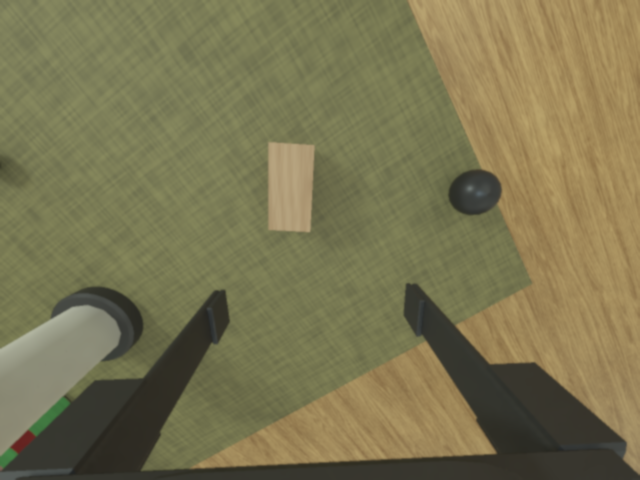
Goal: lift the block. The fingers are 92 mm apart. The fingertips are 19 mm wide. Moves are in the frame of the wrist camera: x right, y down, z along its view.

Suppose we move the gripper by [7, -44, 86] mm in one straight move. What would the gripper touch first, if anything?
Nothing
